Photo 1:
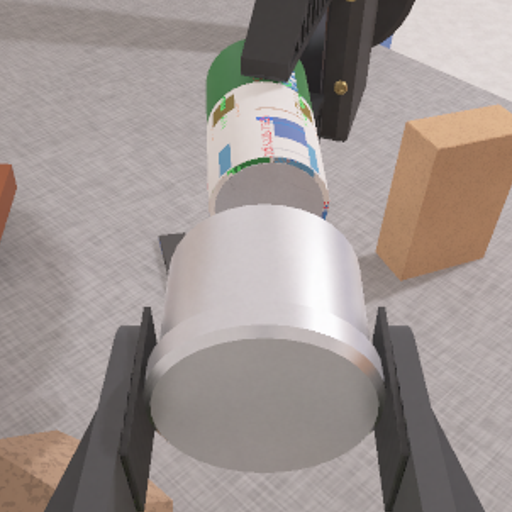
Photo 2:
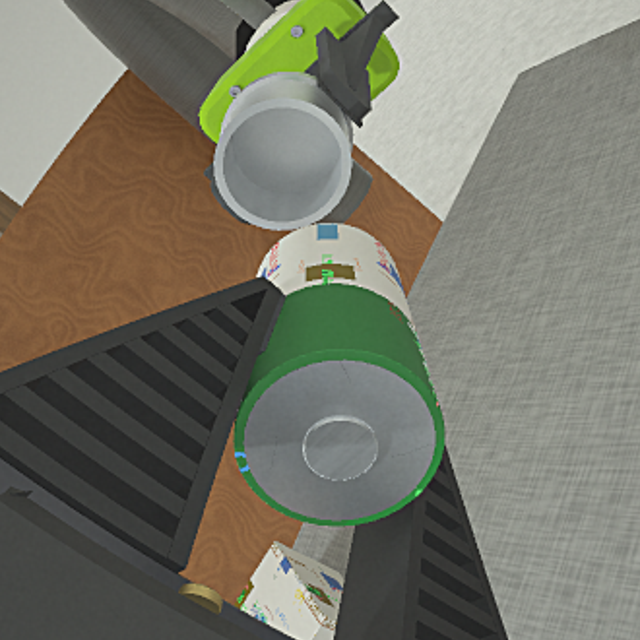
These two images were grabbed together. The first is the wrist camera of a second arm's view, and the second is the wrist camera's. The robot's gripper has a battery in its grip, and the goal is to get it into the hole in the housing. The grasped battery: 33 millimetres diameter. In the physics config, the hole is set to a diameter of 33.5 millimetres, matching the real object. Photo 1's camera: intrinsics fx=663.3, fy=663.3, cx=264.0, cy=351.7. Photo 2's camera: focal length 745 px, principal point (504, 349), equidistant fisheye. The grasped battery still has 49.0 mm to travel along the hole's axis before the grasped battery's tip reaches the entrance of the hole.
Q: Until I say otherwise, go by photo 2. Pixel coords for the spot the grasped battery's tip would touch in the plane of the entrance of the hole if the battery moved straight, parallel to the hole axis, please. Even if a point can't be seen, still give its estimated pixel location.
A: (325, 212)
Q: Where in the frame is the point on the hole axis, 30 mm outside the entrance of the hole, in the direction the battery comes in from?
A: (276, 204)
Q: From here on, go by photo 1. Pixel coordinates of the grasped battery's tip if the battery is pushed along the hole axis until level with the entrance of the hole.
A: (270, 343)
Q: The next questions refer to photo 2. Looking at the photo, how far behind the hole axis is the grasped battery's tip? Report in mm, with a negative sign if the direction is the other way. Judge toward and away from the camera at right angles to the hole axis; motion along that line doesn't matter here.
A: 13.3
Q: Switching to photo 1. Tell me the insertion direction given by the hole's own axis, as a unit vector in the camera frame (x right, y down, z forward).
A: [0.00, 0.76, -0.66]
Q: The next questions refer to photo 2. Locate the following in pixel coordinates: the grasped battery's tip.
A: (327, 292)
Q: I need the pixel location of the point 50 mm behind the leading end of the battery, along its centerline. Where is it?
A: (336, 408)
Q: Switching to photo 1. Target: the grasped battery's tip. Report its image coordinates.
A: (269, 208)
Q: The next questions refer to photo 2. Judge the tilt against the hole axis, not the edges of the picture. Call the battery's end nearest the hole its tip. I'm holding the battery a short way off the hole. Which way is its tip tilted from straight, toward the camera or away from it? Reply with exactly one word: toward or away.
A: away
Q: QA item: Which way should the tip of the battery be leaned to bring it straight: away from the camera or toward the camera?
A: The tip should be leaned 5.0° toward the camera.
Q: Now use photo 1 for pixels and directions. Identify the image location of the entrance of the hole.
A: (264, 282)
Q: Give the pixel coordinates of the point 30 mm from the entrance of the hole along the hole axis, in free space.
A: (264, 193)
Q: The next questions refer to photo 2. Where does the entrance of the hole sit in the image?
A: (282, 166)
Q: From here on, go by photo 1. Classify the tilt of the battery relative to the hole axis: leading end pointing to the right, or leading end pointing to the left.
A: right
